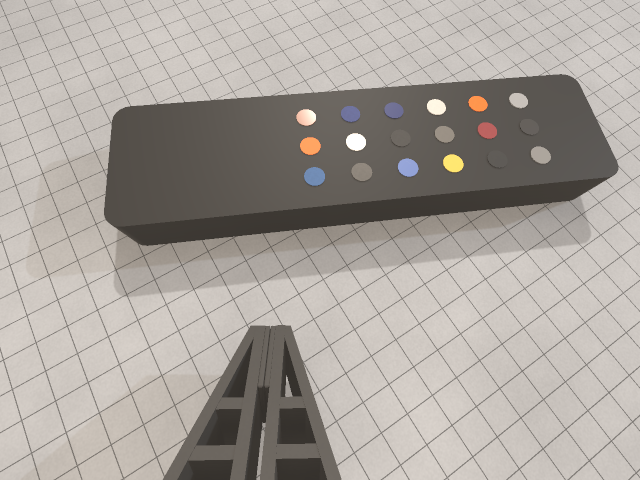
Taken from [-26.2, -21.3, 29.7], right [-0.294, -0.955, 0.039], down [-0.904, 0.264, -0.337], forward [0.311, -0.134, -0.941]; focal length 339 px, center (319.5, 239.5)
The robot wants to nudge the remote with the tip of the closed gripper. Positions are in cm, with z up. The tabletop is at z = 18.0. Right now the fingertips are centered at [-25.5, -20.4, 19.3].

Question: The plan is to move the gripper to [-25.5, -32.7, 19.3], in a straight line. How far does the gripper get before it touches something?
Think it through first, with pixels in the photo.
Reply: Path of the gripper's tip: [272, 344] to [620, 237]
Height above the table: 1.3 cm to 1.3 cm
Nothing is in the way.
Answer: All the way

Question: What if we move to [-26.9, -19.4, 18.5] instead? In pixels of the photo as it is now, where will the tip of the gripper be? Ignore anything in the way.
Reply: [251, 404]

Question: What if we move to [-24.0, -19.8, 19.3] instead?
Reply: [240, 303]
